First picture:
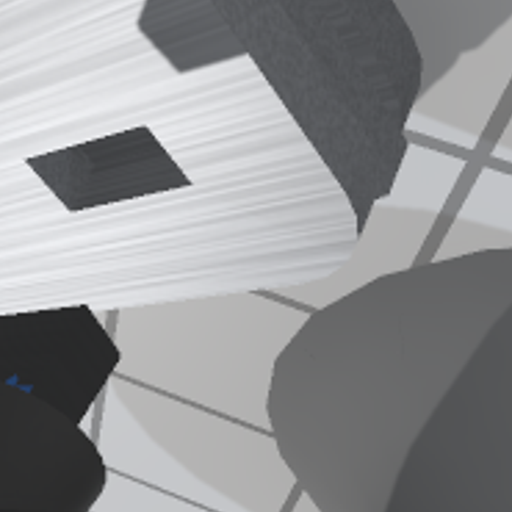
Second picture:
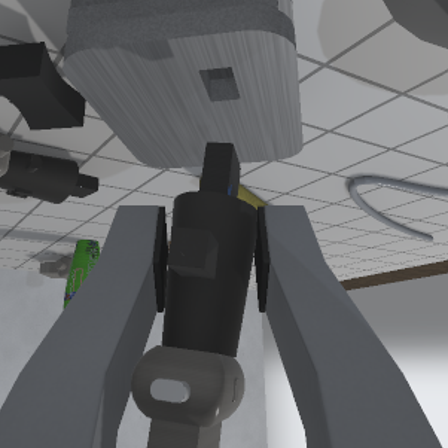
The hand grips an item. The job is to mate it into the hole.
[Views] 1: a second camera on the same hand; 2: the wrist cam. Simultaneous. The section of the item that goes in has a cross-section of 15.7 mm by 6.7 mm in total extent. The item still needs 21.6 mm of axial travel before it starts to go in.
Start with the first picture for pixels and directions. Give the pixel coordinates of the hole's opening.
(105, 171)
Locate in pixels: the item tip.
(47, 334)
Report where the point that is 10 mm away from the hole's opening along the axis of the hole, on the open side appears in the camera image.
(68, 242)
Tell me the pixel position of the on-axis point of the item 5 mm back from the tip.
(23, 369)
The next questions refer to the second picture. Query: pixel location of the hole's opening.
(220, 85)
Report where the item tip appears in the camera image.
(224, 154)
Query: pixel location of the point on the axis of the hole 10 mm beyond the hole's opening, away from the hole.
(221, 117)
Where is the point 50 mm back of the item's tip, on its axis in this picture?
(197, 367)
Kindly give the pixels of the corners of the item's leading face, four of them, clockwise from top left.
(207, 141), (233, 143), (240, 165), (216, 164)
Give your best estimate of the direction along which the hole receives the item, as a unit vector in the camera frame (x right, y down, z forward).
[-0.01, -0.91, 0.41]
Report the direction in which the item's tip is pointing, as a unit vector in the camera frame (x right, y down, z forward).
[0.13, -0.91, 0.40]
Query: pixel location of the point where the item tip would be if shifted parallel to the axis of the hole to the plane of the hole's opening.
(223, 80)
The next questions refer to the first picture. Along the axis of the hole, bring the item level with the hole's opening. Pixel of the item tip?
(129, 174)
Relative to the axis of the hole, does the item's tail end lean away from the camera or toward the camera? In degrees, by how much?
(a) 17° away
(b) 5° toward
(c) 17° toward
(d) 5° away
b
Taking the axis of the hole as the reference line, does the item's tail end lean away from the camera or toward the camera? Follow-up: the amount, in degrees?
Toward, 5°
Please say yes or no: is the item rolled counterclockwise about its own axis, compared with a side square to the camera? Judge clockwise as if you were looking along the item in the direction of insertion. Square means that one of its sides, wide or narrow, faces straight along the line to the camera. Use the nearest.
No
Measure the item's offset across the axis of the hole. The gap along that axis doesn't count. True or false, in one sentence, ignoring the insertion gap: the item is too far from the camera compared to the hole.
False, it is not too far from the camera.
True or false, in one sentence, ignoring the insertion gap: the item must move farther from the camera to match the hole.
True, it must move farther from the camera.
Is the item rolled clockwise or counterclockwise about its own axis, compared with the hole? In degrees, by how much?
Clockwise, 1°
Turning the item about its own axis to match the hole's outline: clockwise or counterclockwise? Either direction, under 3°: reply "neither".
neither
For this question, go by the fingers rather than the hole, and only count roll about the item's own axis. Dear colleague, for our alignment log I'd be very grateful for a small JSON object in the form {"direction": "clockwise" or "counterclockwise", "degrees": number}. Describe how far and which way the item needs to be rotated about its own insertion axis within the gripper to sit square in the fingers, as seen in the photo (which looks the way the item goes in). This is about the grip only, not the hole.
{"direction": "clockwise", "degrees": 10}
